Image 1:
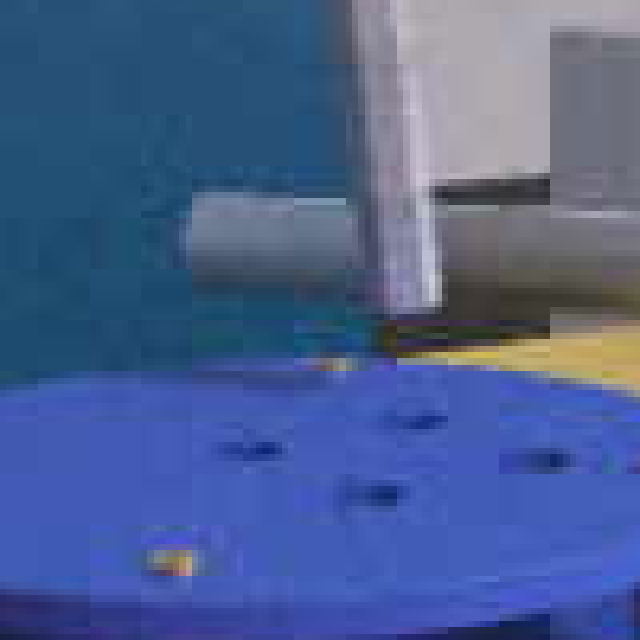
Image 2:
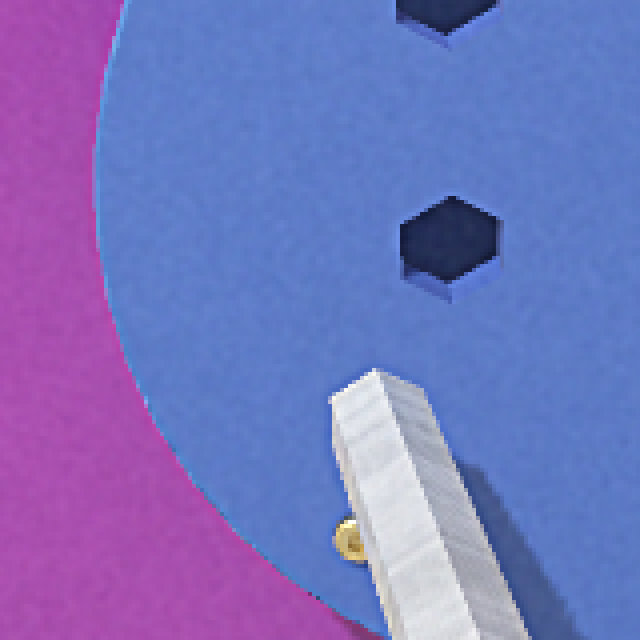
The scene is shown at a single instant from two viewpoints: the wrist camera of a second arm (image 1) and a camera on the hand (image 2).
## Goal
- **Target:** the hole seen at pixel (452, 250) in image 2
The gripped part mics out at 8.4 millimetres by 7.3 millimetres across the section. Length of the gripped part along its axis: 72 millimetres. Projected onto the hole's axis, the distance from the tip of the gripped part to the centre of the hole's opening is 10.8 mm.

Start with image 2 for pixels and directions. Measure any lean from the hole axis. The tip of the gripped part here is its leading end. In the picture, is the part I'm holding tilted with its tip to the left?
Yes
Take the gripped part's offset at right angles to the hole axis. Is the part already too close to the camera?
No
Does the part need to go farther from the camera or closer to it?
Closer to the camera, by 8.5 mm.
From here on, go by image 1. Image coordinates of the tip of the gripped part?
(405, 305)
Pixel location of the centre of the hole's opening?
(404, 421)
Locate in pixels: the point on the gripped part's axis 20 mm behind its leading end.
(385, 132)
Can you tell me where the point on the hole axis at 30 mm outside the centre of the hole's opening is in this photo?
(400, 149)
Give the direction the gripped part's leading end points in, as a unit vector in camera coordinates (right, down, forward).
[0.11, 0.92, 0.37]
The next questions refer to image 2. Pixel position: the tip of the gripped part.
(377, 416)
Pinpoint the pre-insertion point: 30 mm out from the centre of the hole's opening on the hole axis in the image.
(490, 422)
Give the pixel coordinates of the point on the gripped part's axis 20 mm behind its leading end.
(426, 550)
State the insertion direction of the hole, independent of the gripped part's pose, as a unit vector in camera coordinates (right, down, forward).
[-0.04, -0.36, 0.93]
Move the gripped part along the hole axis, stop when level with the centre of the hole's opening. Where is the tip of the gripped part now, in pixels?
(371, 356)
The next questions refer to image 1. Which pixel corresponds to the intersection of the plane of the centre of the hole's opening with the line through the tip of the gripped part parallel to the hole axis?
(406, 397)
